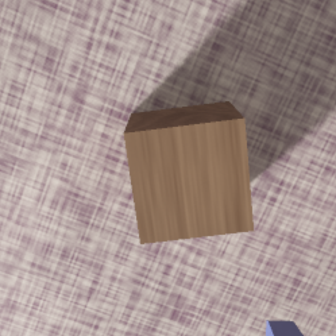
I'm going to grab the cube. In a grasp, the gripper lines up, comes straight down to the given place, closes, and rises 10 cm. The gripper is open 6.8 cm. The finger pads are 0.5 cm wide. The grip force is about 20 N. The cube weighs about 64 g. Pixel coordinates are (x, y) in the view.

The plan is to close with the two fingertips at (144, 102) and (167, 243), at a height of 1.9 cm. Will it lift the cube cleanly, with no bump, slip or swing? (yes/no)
yes
